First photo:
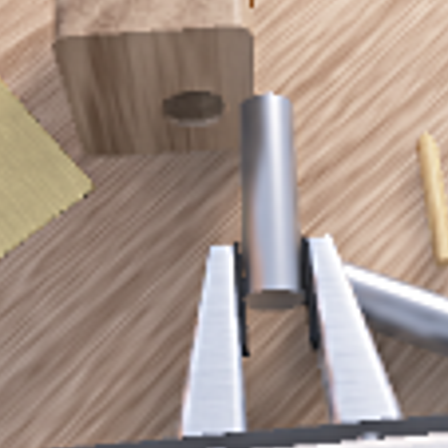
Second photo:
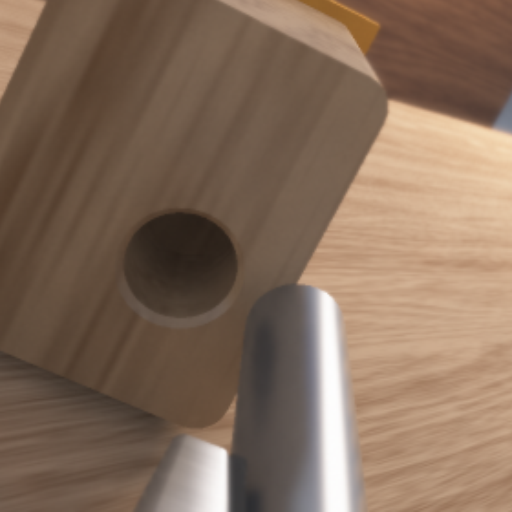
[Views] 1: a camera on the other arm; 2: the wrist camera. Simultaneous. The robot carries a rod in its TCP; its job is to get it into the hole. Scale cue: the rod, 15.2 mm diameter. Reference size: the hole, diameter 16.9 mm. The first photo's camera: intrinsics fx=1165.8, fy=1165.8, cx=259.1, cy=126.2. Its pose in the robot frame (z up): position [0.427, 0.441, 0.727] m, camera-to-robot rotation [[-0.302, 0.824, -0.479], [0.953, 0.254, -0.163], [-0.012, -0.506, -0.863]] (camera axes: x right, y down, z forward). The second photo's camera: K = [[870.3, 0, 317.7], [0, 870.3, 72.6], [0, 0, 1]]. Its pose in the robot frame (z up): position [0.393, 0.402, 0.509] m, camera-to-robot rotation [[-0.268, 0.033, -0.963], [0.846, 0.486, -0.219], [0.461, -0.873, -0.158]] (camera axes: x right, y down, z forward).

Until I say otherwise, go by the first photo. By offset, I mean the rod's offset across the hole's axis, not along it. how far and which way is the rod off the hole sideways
19.8 mm right
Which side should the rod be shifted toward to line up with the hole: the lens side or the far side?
the lens side
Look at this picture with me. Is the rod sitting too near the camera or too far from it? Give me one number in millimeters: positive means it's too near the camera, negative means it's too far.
-1.3 mm
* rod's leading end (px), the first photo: [266, 108]
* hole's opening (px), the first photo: [194, 109]
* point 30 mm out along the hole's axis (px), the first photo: [199, 207]
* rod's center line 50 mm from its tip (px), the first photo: [272, 277]
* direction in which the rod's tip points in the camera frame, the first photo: [-0.03, -0.86, 0.51]
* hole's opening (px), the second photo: [180, 269]
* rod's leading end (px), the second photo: [295, 330]
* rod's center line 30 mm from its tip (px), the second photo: [295, 454]
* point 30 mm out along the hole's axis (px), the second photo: [155, 382]
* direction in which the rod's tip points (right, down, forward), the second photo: [-0.03, -0.19, 0.98]
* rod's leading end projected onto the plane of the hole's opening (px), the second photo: [295, 329]
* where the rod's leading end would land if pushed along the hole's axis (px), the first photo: [266, 107]
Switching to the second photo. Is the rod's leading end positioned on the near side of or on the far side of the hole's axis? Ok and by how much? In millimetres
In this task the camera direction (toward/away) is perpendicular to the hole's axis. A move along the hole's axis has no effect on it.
far side, 9.0 mm
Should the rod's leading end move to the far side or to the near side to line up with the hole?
near side
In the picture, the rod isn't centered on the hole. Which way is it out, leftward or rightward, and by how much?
Rightward, 17.6 mm
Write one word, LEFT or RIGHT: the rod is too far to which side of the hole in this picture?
RIGHT
